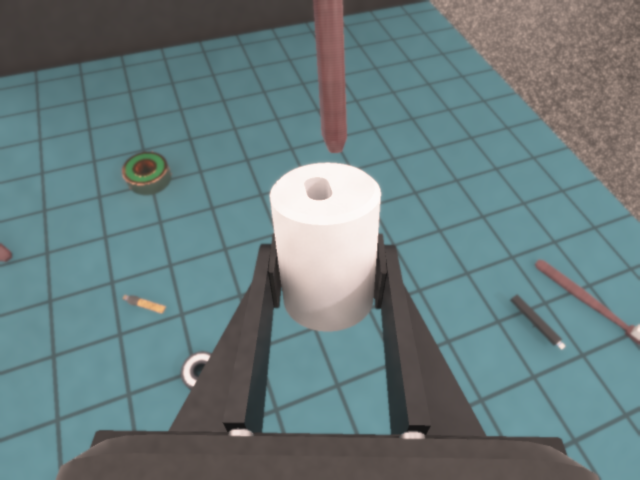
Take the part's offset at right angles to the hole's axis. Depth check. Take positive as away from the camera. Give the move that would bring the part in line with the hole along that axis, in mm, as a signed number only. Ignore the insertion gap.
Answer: -4.6
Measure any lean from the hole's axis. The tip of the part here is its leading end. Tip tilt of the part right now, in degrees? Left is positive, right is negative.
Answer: -2°
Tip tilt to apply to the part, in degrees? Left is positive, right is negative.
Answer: +2°
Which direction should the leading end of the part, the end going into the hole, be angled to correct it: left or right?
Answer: left
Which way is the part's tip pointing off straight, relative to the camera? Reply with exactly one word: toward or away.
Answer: toward
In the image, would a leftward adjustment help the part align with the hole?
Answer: Yes
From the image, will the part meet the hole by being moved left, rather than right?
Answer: Yes
